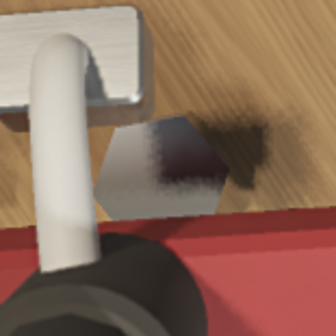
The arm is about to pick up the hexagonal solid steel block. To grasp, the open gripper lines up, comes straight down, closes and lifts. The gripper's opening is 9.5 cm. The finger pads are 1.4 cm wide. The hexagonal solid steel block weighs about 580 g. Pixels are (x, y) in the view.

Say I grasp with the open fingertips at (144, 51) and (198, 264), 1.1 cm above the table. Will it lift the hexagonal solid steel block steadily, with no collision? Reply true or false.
true
